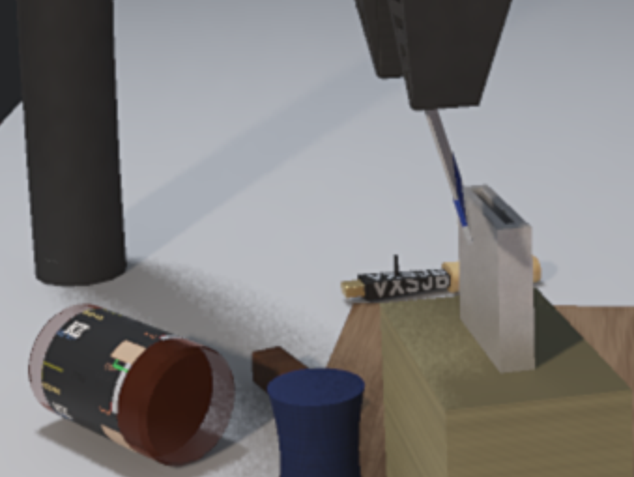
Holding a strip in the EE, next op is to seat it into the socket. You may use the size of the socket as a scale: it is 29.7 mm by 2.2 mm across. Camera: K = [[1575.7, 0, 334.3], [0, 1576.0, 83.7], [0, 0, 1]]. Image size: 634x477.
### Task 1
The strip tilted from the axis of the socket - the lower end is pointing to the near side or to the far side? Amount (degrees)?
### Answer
6 degrees to the far side
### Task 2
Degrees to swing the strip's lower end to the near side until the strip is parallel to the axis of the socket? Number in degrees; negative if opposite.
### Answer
6
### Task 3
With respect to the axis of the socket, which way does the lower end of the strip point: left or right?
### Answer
right
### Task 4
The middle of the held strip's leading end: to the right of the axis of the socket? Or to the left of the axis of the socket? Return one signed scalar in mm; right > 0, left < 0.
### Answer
-5.5
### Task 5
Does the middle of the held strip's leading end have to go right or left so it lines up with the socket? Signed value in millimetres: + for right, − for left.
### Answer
5.5
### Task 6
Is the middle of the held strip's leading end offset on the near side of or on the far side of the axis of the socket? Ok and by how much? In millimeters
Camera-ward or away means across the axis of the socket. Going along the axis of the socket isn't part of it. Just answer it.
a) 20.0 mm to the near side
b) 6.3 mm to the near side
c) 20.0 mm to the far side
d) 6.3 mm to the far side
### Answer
a
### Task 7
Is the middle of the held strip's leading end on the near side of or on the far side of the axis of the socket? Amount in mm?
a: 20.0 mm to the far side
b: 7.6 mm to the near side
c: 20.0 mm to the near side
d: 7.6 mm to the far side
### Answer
c
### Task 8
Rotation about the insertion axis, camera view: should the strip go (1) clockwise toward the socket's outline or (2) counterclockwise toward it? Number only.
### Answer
2
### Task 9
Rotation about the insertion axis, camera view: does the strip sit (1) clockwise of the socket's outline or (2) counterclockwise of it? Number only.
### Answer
1
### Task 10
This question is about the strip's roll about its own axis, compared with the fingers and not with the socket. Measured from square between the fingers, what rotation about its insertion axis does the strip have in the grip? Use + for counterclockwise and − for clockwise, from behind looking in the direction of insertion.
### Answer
-13°
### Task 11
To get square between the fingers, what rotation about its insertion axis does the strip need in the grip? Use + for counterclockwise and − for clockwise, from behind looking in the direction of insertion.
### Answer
13°
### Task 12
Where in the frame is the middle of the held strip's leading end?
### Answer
(467, 218)
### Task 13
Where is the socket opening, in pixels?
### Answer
(492, 204)
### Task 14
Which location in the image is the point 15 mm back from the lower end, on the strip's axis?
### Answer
(445, 153)
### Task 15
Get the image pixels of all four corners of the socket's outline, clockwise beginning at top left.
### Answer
(470, 188), (480, 187), (516, 222), (506, 223)
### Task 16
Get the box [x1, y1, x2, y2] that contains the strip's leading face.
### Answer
[461, 193, 473, 244]
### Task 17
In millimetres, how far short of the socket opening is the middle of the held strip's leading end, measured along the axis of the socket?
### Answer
3.0 mm
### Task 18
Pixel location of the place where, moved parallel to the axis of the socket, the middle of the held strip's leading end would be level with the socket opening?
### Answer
(467, 231)
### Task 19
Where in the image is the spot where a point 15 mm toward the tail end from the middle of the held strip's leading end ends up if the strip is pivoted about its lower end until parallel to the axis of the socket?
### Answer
(465, 148)
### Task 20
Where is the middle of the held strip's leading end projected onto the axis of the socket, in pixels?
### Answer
(492, 191)
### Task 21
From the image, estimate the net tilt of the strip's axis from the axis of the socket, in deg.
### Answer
17
